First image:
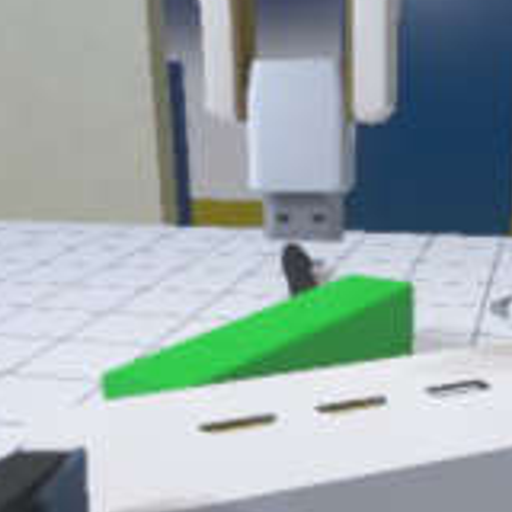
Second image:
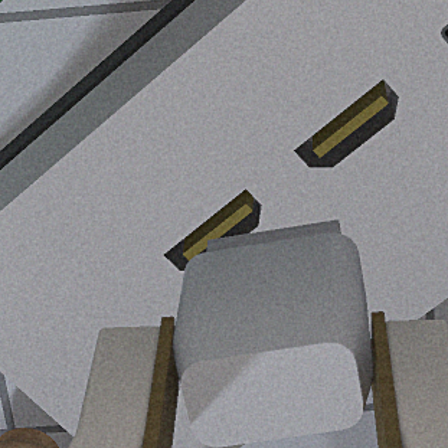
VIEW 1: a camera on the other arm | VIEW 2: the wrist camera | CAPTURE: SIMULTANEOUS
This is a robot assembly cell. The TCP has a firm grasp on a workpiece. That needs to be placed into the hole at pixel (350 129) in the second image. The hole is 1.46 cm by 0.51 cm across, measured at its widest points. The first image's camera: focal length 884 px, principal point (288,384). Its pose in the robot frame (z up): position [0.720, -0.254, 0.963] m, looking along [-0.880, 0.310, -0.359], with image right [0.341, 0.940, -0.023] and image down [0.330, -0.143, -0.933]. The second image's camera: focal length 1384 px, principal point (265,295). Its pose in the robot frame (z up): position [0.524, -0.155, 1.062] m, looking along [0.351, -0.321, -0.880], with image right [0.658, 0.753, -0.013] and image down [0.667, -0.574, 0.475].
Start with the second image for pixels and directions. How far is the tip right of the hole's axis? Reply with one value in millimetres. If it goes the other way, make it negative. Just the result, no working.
-9.2
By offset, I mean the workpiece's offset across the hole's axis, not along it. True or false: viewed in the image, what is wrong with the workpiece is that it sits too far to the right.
False
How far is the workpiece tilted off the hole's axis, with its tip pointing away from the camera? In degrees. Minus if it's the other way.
1
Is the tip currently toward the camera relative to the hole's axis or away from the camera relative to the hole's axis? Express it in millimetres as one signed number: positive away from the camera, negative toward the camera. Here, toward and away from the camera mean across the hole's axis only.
0.5
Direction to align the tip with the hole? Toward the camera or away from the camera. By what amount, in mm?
toward, 0.5 mm
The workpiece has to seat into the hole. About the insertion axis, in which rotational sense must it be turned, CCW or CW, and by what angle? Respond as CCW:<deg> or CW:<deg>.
CCW:31
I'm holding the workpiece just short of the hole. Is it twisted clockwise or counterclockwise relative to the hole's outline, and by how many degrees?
Clockwise, 31 degrees.
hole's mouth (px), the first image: (353,405)
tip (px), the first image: (303,240)
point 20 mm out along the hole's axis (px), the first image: (353,303)
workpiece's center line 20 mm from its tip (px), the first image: (301,124)
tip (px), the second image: (276,247)
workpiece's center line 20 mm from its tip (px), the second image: (274,338)
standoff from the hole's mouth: 31.3 mm
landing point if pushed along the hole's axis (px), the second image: (278,137)
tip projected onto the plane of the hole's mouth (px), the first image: (306,401)
